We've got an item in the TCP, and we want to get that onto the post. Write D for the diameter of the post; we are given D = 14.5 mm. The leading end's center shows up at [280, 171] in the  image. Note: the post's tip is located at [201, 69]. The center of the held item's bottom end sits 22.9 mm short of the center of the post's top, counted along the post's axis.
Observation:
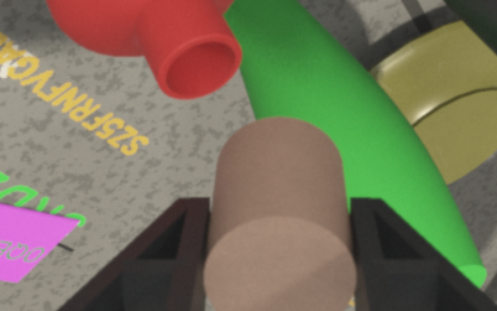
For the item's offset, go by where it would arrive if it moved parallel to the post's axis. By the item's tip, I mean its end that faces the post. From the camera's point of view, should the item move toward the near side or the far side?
Toward the near side.
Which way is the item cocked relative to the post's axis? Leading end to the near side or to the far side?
Far side
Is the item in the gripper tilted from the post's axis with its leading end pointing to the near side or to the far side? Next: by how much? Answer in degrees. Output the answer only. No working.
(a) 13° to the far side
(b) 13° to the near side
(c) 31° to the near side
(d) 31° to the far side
d
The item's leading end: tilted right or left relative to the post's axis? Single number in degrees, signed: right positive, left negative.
15
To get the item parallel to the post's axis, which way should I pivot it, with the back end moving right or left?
Right
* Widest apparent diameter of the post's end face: 91 px
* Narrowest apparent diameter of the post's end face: 56 px
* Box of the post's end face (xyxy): [158, 35, 242, 100]
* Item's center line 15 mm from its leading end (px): [280, 232]
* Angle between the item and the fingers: 0°
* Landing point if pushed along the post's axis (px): [220, 62]
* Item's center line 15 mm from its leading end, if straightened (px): [325, 255]
